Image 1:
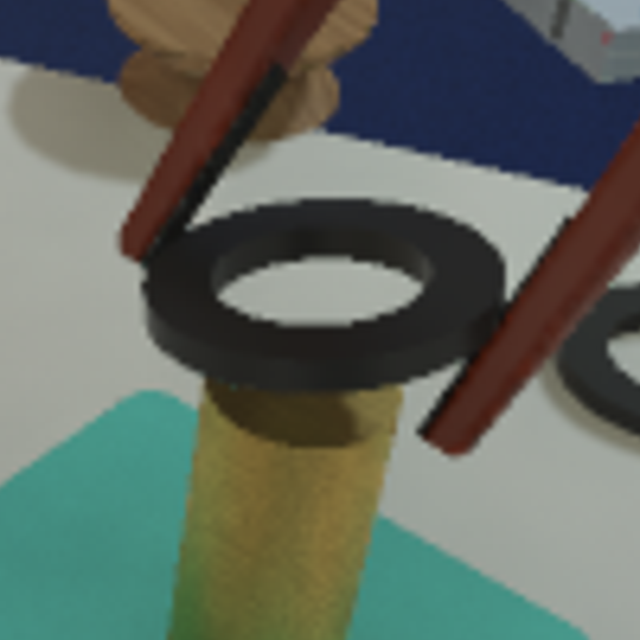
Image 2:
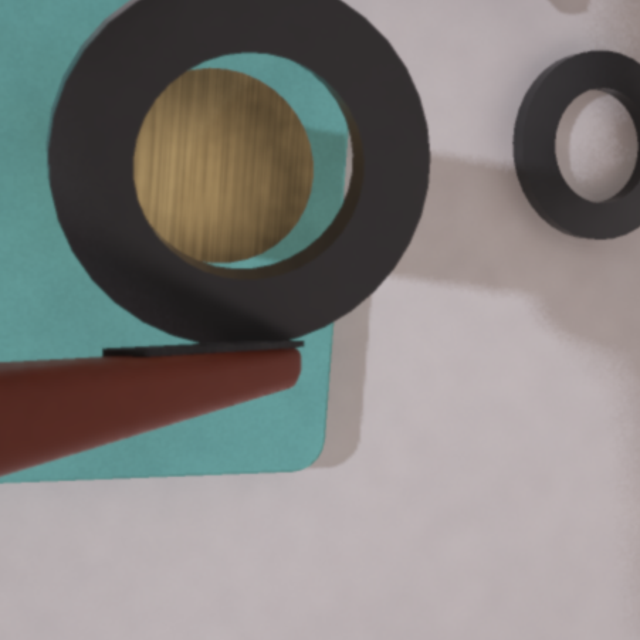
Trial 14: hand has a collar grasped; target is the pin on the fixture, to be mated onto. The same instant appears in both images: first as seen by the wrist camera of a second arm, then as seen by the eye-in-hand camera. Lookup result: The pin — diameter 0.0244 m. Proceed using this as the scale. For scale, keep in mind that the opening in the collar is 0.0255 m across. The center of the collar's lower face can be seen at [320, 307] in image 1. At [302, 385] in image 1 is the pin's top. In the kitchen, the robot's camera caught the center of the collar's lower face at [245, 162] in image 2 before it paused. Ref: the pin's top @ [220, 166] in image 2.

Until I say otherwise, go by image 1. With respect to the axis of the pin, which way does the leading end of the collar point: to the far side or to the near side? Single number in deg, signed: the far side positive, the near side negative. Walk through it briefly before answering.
If it were straight, the collar would be seen about 54° from end-on
It's seen about 62° from end-on
Its rear end leans 62 - 54 = 8° to the far side, so its leading end points to the near side
Answer: -8
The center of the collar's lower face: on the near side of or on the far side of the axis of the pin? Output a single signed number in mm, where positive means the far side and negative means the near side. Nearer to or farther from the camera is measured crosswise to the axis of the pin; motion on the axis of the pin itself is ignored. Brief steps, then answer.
Image 1: leading end at [320, 307], pin at [302, 385]
Image 2: leading end at [245, 162], pin at [220, 166]
Let g be the gap along the axis, d the offset away from image 1's camera, and s the offset to the right in image 1
s ≈ 0.3 mm
In image 1 it looks 9.6 mm out along the axis: 0.78 g + 0.62 d = 9.6
In image 2 it looks 2.9 mm out along the axis: 0.23 g - 0.91 d - 0.33 s = 2.9
Solving: g = 12.4 mm, d = -0.2 mm
Answer: -0.2
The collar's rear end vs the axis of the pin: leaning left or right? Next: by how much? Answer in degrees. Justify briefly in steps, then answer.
Leading end at [320, 307]
10 mm back along its center line: [319, 232]
If it were straight, that would be at [332, 239]
The difference has a component of 14.8 px left
At about 8.73 px/mm, that's 14.8 / 8.73 = 1.7 mm
Its rear end leans asin(1.7 / 10) = 10° that way, so its leading end points right
Answer: Left, 10 degrees
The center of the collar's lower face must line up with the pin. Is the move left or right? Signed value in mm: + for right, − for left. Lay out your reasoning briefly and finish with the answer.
Leading end at [320, 307], pin at [302, 385]
Gap along the axis ≈ 12.4 mm
Pushed straight on, it lands at [305, 386]
Its miss has a component of 2.6 px right
Scale that way ≈ 8.21 px/mm
Offset = 2.6 / 8.21 = 0.3 mm
Answer: -0.3
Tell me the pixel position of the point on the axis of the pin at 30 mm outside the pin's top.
[340, 184]
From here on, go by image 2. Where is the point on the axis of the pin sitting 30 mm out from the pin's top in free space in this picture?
[291, 162]
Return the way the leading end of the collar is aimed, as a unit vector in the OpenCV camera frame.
[-0.43, -0.32, 0.85]
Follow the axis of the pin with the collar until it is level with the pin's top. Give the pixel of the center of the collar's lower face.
[220, 164]
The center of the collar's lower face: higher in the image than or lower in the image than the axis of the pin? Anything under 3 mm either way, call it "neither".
neither
